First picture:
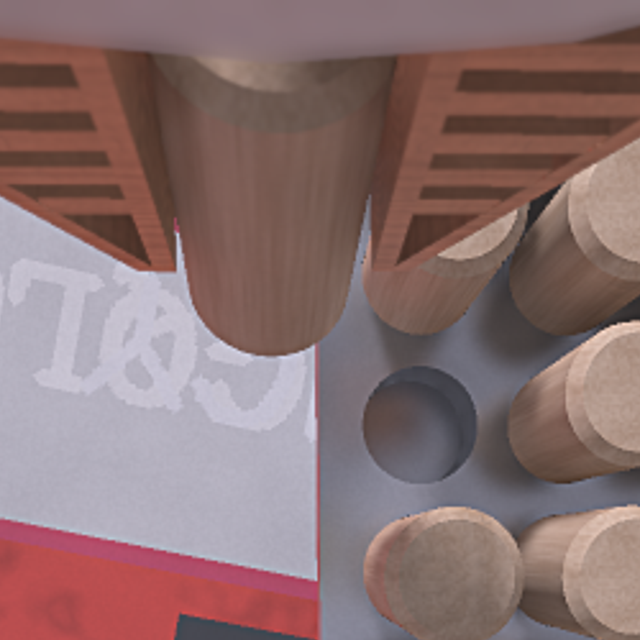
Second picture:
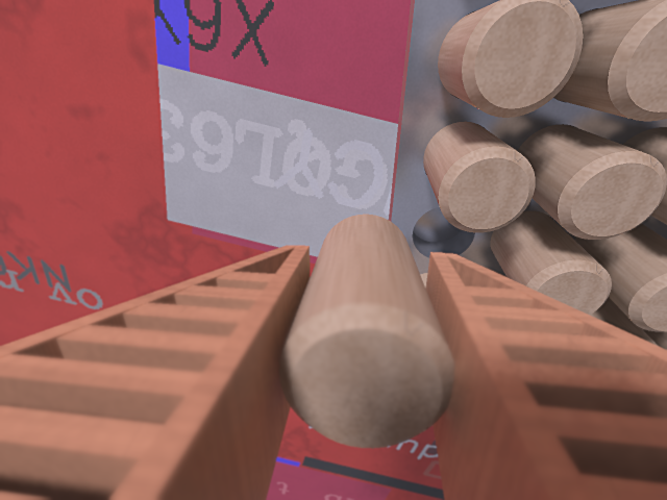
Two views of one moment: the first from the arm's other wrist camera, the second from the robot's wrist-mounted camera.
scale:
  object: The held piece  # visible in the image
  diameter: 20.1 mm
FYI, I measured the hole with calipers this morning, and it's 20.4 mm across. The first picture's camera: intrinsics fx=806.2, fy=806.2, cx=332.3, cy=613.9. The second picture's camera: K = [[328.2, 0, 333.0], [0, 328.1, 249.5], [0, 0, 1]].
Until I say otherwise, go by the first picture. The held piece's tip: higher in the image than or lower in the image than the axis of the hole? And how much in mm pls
11.7 mm higher
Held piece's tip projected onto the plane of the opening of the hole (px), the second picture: [369, 197]
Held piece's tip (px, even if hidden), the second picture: [364, 254]
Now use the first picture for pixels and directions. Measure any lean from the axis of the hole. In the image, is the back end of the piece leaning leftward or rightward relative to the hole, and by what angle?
Rightward, 2°
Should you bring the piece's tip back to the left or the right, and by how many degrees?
The right, 2°
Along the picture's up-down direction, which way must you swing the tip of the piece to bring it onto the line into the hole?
Upward
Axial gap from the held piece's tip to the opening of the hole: 35.8 mm
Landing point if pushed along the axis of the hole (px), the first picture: [272, 355]
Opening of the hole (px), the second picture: [443, 234]
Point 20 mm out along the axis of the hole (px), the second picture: [454, 267]
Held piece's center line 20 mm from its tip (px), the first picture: [270, 188]
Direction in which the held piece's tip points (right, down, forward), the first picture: [-0.09, 0.11, 0.99]
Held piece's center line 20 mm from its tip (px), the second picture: [365, 294]
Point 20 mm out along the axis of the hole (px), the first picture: [442, 404]
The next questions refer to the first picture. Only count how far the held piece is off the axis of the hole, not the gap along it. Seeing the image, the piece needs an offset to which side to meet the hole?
The right
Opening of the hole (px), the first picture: [420, 425]
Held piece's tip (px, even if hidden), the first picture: [268, 287]
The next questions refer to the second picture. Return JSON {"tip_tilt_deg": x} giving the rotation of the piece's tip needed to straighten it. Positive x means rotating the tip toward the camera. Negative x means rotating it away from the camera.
{"tip_tilt_deg": 10}
